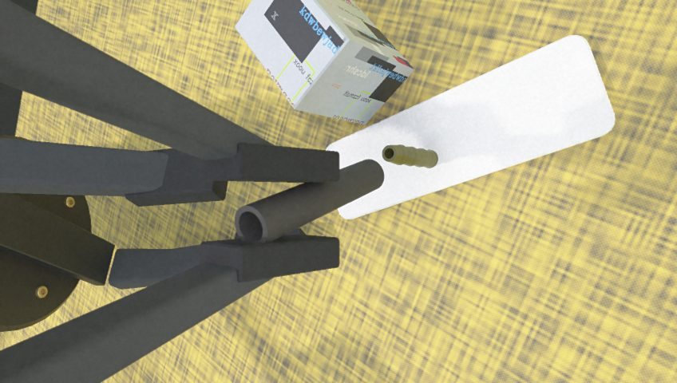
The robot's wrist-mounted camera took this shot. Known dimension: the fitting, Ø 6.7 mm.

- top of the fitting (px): x=389, y=153
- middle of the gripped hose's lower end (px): x=370, y=174
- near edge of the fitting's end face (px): x=396, y=154
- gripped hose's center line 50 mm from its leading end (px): x=257, y=223
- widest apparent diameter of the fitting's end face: 17 px
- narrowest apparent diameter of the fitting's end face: 15 px
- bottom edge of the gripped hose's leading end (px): x=371, y=189
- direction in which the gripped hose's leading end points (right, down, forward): [0.57, -0.25, 0.78]
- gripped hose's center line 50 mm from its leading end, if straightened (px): x=251, y=166
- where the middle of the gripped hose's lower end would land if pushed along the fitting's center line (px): x=383, y=175

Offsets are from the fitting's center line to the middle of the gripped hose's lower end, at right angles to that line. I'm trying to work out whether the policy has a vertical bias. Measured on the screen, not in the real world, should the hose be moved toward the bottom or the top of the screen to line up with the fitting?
Top

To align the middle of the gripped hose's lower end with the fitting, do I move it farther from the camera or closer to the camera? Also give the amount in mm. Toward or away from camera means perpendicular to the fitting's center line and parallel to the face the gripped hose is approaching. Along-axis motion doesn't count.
closer, 1.3 mm

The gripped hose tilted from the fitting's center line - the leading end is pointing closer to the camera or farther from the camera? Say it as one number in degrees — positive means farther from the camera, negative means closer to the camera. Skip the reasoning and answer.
2

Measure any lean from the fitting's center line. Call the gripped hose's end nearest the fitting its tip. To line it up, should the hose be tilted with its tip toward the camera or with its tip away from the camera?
Tilt it 2° with its tip toward the camera.
